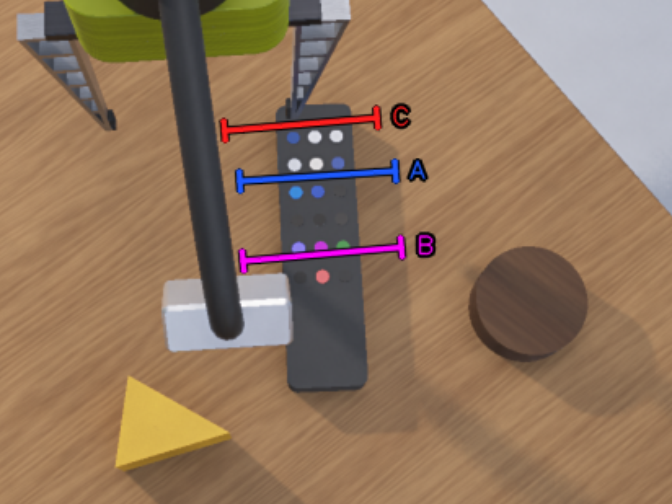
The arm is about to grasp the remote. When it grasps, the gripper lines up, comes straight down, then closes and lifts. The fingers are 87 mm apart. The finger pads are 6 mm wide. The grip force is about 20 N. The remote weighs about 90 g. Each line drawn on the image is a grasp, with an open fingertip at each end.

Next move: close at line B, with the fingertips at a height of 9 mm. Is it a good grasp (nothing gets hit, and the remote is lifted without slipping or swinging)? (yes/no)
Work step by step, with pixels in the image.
Open fingertips: (243, 261) and (401, 247)
Way in: clear.
The fingers overlap it by 8 mm from their tips.
Width at the pads: 41 mm
Once gripped, the pads press on it head-on.
Weight: about 90 g
Center of mass: (319, 245), 5 mm horizontally from the middle of where it's gripped
The pads can hold that.
Answer: yes
